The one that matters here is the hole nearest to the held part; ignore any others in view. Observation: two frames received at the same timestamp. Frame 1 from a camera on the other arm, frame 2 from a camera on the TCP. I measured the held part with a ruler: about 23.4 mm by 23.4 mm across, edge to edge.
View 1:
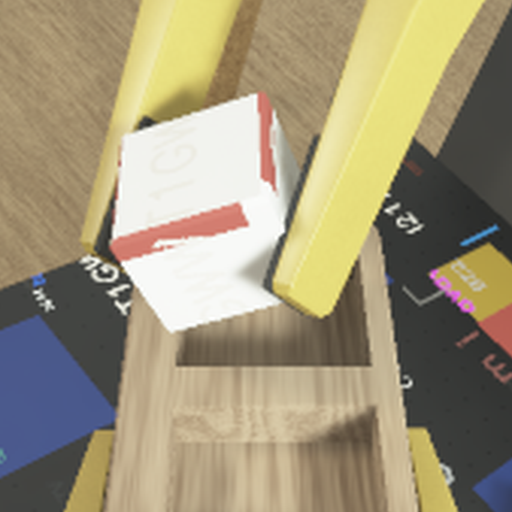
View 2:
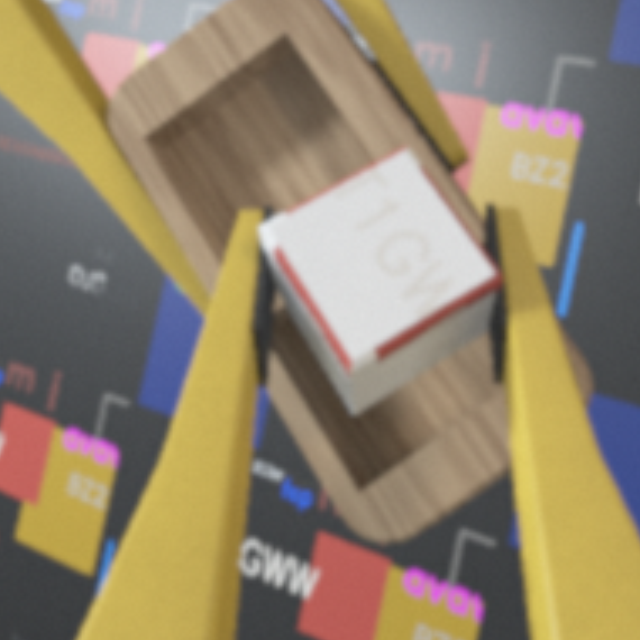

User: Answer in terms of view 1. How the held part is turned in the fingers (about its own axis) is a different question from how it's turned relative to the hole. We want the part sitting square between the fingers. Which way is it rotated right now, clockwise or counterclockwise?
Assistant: Right now it's rotated counterclockwise, by 32°.

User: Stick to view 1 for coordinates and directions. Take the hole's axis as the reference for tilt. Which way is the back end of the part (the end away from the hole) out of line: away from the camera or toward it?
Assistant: Toward it

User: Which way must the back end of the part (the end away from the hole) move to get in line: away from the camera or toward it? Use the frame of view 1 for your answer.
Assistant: Away from the camera

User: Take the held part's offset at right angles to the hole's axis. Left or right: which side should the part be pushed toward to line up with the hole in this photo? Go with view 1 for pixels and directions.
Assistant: right

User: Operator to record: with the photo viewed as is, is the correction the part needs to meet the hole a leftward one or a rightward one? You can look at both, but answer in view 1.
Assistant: Rightward

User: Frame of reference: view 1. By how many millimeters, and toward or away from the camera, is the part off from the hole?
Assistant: 3.5 mm toward the camera.

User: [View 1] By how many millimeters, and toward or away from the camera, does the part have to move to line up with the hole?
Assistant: 3.5 mm away from the camera.

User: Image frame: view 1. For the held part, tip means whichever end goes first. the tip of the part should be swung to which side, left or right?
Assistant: left

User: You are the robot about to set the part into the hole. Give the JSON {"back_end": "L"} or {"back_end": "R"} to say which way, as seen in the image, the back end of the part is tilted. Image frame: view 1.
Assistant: {"back_end": "L"}
